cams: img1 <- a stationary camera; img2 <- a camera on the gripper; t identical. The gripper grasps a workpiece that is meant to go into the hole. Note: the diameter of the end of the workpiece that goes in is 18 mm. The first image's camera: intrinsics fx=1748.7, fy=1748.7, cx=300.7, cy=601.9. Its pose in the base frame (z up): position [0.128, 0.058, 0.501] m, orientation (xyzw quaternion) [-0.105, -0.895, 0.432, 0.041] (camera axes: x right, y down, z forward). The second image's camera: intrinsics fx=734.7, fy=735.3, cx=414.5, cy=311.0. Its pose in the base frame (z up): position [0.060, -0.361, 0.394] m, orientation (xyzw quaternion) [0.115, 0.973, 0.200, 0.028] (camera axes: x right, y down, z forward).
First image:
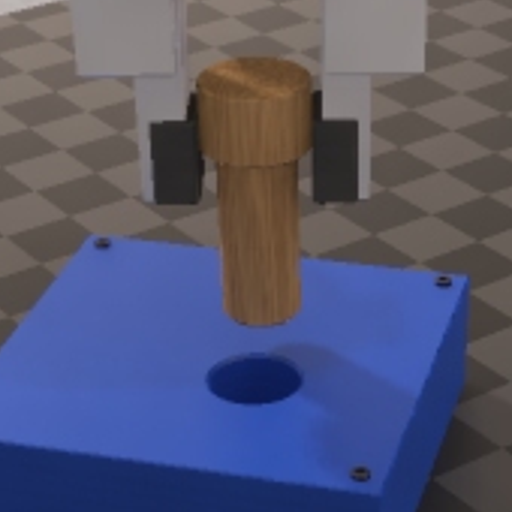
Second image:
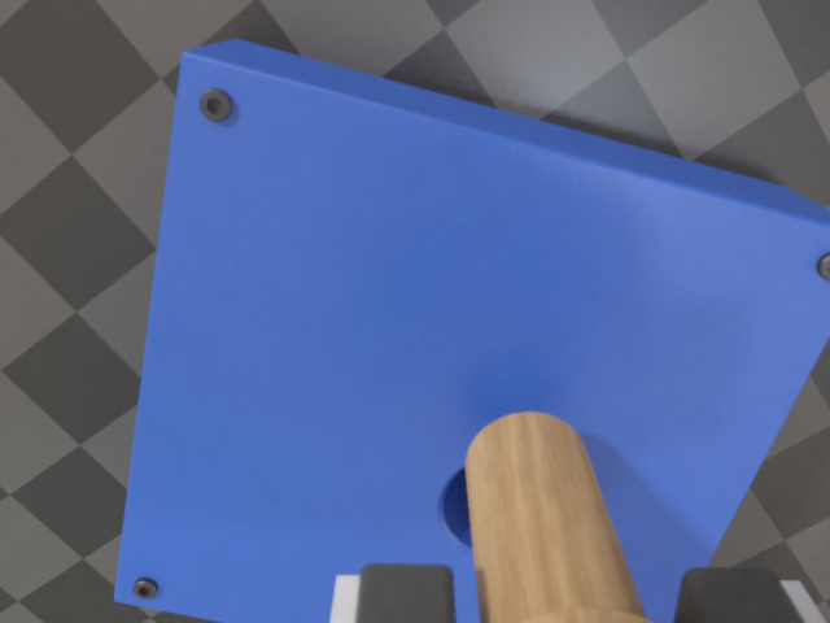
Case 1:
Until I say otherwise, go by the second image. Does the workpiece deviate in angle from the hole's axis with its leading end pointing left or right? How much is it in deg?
0°
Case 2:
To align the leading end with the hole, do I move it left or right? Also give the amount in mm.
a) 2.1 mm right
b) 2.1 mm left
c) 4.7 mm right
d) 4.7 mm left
d
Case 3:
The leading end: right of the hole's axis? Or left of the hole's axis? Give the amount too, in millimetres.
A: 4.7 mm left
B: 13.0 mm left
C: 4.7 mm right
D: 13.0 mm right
C
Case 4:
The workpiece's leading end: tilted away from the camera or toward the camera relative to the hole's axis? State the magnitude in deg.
0°
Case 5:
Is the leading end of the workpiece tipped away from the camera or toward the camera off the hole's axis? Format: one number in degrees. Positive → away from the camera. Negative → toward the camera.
0
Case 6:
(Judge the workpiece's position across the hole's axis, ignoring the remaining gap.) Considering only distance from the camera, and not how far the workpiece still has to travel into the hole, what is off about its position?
It is too close to the camera
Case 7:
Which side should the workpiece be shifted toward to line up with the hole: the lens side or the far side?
the far side
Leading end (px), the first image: [262, 310]
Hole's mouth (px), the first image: [255, 378]
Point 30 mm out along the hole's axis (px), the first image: [250, 258]
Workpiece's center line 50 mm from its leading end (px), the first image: [254, 103]
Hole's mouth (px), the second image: [504, 509]
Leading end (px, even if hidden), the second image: [525, 460]
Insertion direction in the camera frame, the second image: [0.01, -0.40, 0.92]
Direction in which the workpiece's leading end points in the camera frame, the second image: [0.01, -0.40, 0.92]
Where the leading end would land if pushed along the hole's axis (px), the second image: [518, 429]
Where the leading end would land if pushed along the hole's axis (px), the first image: [263, 342]
